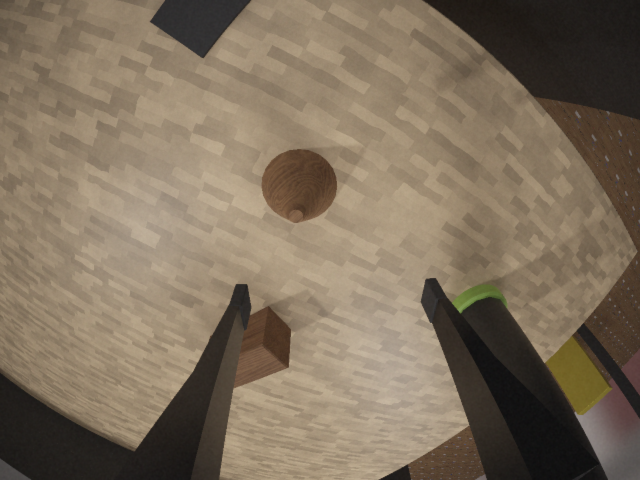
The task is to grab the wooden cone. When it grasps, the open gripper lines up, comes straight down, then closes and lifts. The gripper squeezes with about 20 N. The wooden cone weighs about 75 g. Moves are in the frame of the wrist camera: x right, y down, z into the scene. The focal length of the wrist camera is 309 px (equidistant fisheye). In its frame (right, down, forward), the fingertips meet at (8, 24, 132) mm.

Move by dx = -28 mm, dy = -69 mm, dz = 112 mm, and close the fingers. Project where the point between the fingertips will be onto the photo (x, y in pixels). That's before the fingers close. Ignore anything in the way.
(294, 183)

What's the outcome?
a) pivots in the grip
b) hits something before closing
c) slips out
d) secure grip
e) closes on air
c
